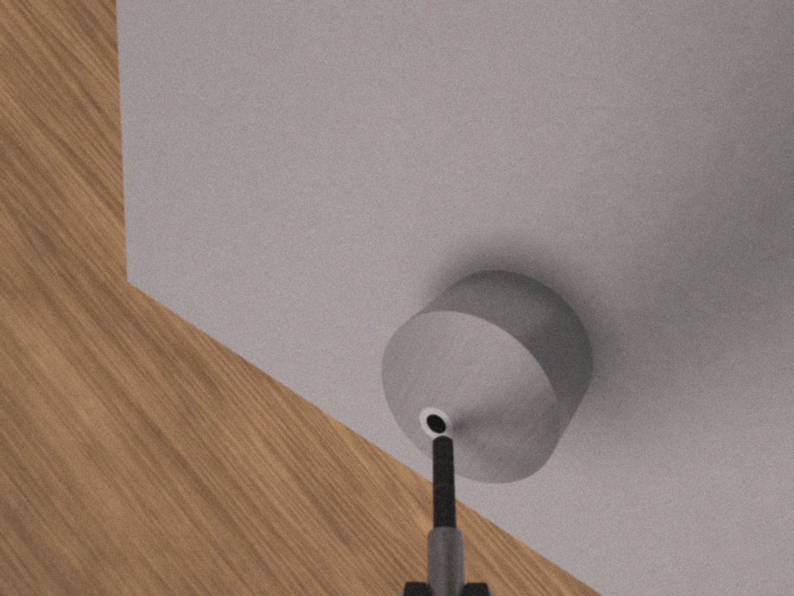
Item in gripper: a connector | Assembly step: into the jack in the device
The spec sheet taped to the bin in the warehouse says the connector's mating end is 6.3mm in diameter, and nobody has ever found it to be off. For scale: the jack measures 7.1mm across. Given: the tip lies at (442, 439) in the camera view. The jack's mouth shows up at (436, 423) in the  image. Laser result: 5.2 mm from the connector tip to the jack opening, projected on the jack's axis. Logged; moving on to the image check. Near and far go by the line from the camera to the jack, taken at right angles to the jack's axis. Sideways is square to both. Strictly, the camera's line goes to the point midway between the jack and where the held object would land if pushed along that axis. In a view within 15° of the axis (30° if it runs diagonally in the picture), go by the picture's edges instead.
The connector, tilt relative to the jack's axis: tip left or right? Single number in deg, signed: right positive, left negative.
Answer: -33.1
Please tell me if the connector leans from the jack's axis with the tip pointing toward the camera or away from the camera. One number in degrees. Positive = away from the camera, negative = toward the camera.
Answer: -1.5
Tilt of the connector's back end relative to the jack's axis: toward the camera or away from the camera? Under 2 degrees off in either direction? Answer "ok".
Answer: ok
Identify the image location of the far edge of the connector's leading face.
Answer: (439, 443)
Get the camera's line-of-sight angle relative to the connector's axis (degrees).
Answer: 56.0 degrees
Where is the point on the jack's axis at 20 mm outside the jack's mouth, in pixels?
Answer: (403, 461)
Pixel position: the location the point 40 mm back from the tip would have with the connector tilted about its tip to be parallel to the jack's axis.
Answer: (369, 528)
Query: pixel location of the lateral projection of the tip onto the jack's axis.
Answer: (428, 433)
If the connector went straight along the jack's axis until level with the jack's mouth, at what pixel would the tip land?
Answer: (450, 430)
